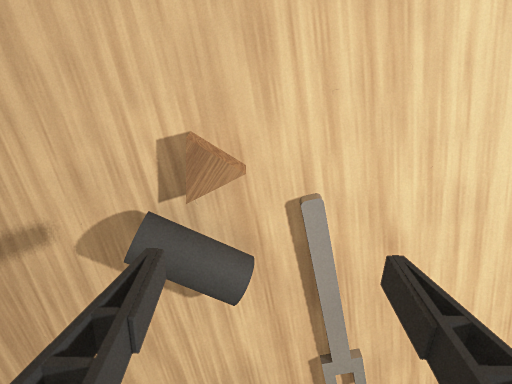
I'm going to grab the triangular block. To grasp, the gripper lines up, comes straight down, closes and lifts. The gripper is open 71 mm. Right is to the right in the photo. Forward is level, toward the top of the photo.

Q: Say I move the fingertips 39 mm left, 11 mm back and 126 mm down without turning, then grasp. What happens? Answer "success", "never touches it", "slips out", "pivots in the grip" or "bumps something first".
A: success

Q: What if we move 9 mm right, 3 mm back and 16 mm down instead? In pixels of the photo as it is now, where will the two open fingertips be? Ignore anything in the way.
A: (200, 245) and (389, 250)

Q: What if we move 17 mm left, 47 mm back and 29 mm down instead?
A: (151, 315) and (308, 318)

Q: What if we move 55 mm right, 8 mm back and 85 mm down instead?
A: (299, 187) and (425, 191)

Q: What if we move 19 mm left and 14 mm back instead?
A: (112, 299) and (321, 304)

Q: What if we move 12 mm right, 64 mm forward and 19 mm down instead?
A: (198, 50) and (429, 60)

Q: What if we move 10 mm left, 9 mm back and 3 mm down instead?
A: (140, 280) and (346, 285)

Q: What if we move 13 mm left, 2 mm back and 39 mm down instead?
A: (157, 215) and (322, 221)

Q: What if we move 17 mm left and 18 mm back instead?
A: (121, 308) and (327, 313)
